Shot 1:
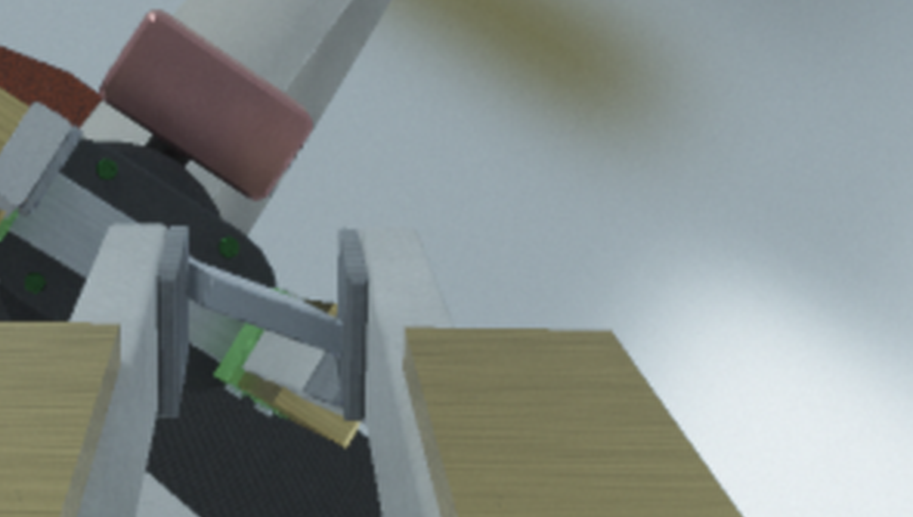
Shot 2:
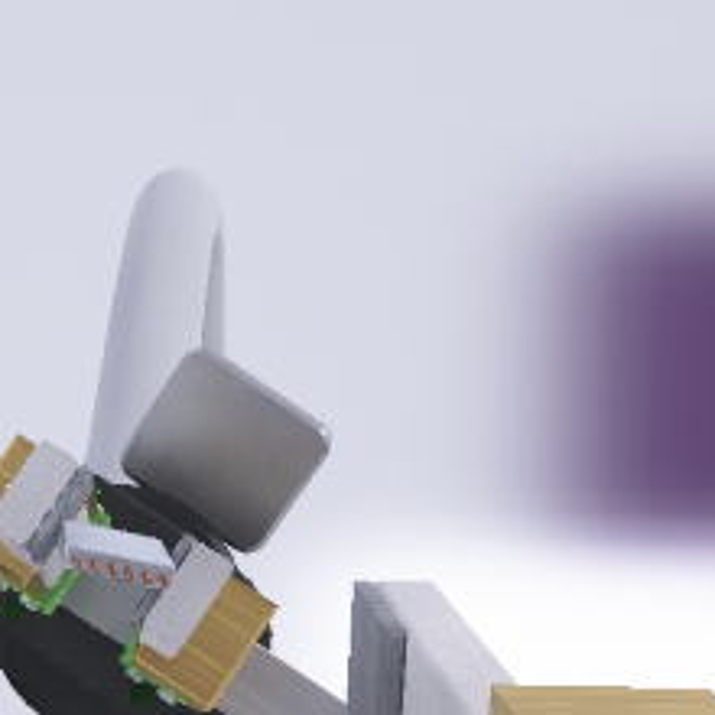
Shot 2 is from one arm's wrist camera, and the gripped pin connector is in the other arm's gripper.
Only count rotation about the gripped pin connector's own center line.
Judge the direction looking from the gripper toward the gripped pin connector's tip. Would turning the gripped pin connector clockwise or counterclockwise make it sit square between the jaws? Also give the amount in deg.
20 degrees counterclockwise
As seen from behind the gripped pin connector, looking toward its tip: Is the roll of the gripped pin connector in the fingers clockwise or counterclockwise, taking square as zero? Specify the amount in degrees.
20 degrees clockwise
